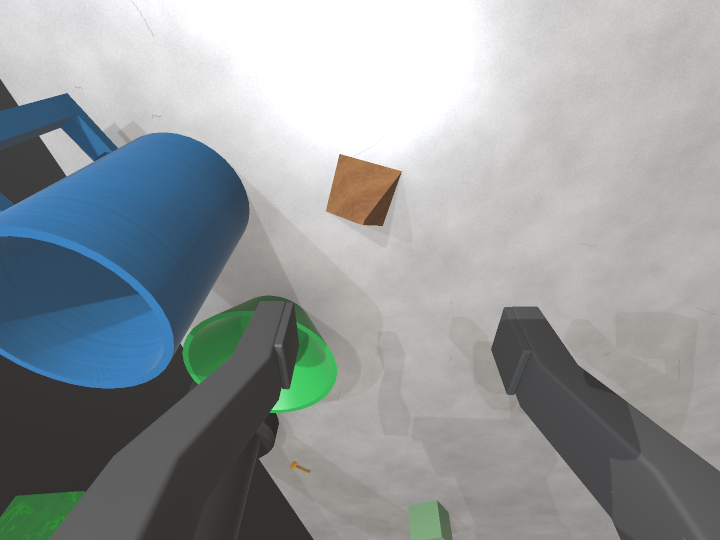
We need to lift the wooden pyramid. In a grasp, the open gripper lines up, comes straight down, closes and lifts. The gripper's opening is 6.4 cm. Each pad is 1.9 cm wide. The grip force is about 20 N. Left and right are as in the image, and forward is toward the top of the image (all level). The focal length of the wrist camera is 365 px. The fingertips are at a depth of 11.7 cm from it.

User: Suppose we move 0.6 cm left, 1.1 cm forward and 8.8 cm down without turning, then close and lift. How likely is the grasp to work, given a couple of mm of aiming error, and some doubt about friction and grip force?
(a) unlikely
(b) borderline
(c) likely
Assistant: b
